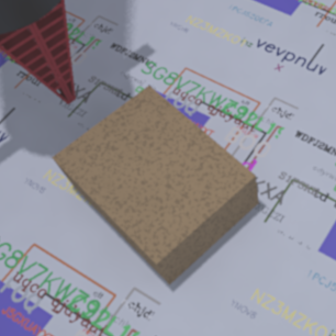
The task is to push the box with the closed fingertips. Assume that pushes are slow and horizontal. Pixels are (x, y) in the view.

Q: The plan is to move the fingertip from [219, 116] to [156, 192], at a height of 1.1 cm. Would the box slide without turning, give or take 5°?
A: Yes.
